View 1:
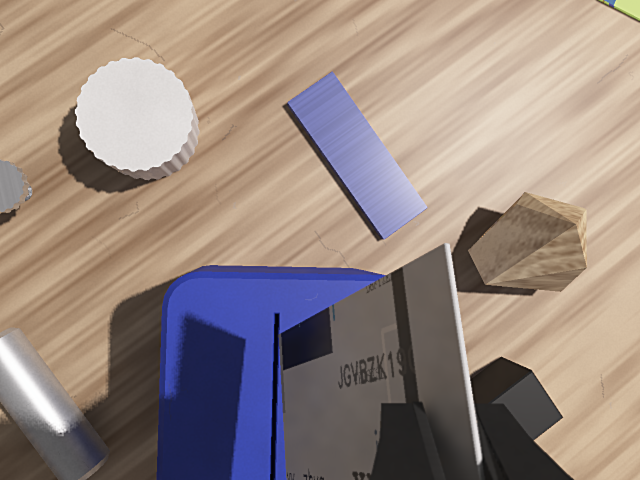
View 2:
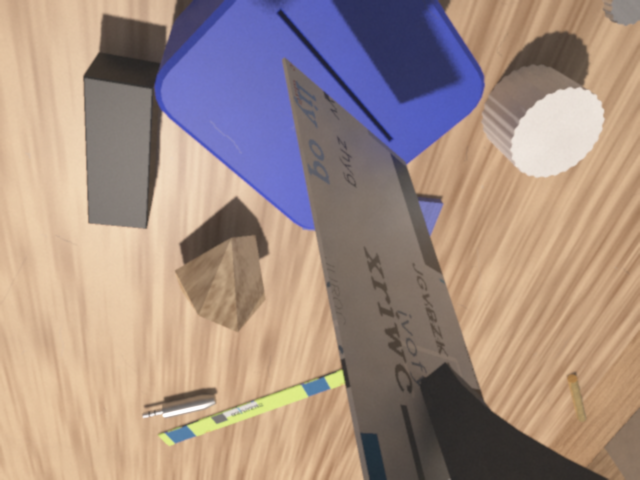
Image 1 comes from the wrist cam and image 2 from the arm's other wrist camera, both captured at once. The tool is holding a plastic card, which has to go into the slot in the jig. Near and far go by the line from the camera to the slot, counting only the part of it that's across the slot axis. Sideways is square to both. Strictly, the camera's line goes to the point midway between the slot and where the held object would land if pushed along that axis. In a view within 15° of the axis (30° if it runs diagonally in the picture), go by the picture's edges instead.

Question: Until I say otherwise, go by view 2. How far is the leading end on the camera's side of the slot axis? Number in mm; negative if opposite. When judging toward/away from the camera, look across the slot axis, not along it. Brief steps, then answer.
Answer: View 2: leading end at (352, 117), slot at (340, 81)
View 1: leading end at (285, 436), slot at (274, 400)
Let g be the gap along the axis, d the offset away from view 2's camera, and s the offset to the right in view 2
s ≈ -1.9 mm
In view 2 it looks 9.2 mm out along the axis: 0.38 g + 0.93 d + 0.01 s = 9.2
In view 1 it looks 9.5 mm out along the axis: 0.26 g - 0.89 d - 0.38 s = 9.5
Solving: g = 28.2 mm, d = -1.6 mm
So: 1.6

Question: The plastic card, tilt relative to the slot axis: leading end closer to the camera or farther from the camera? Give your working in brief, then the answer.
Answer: Leading end at (352, 117)
50 mm back along its center line: (401, 292)
If it were straight, that would be at (412, 227)
The difference has a component of 65.0 px farther from the camera
At about 3.8 px/mm, that's 65.0 / 3.8 = 17.1 mm
Its tail end leans asin(17.1 / 50) = 20° that way, so its leading end points closer to the camera
So: closer

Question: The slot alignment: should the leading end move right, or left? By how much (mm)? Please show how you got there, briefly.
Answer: Leading end at (352, 117), slot at (340, 81)
Gap along the axis ≈ 28.3 mm
Pushed straight in, it lands at (332, 80)
Its miss has a component of 6.3 px left
Scale that way ≈ 3.35 px/mm
Offset = 6.3 / 3.35 = 1.9 mm
So: 1.9 mm right

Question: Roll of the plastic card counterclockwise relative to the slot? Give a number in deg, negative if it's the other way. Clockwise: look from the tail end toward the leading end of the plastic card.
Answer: 1
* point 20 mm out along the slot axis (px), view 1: (278, 419)
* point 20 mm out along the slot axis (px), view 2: (354, 106)
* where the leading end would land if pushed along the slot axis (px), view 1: (279, 407)
